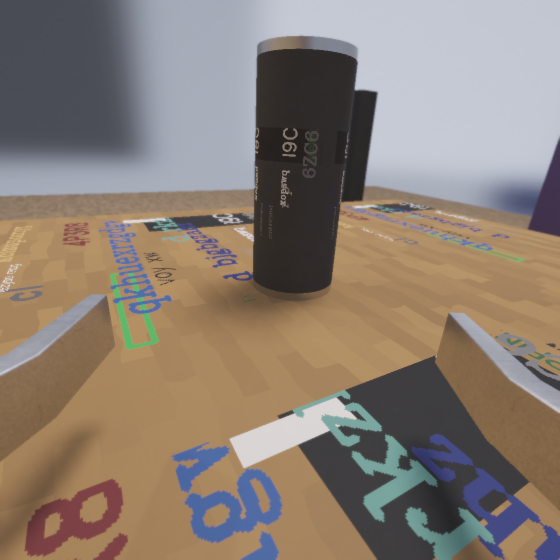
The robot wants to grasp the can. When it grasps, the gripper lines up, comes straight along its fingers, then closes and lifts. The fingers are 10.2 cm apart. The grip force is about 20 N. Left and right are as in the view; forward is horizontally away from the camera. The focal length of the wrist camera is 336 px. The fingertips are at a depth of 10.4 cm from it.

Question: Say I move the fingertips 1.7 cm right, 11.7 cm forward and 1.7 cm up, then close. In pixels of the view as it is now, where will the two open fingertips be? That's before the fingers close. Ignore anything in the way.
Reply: (224, 201) and (391, 210)

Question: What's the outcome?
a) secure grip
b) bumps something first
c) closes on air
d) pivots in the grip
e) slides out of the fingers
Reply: a
